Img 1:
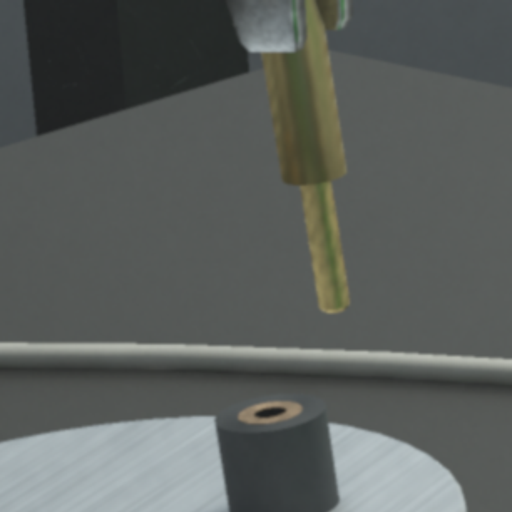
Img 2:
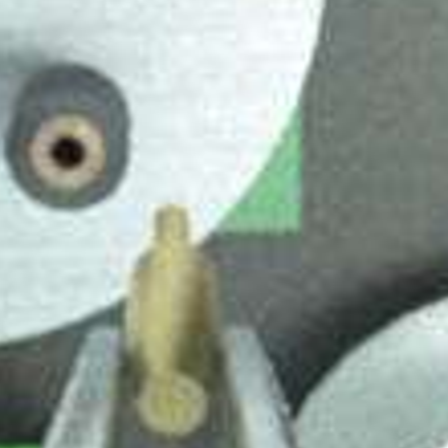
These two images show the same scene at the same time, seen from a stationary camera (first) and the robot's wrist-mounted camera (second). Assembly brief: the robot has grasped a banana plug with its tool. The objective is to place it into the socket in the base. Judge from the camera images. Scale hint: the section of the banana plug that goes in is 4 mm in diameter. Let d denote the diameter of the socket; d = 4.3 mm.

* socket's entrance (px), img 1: (270, 412)
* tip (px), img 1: (335, 309)
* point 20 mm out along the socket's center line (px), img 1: (247, 263)
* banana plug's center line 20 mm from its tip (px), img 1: (311, 160)
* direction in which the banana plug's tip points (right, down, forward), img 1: [0.11, 0.93, 0.35]
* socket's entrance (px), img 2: (67, 152)
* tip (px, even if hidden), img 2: (171, 218)
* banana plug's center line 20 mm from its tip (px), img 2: (172, 289)
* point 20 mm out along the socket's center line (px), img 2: (59, 211)
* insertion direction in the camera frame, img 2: [-0.04, -0.41, 0.91]
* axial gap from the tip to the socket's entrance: 10.3 mm
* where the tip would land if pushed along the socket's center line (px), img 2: (169, 188)
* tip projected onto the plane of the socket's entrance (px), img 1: (346, 384)
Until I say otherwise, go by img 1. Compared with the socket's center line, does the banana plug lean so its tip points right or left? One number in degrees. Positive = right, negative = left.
+1
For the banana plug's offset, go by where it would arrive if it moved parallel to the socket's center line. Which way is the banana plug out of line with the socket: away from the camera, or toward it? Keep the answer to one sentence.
It is out of line away from the camera.
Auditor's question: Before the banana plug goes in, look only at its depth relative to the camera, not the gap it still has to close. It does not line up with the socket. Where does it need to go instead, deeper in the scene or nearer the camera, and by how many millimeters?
Nearer the camera, 7.0 mm
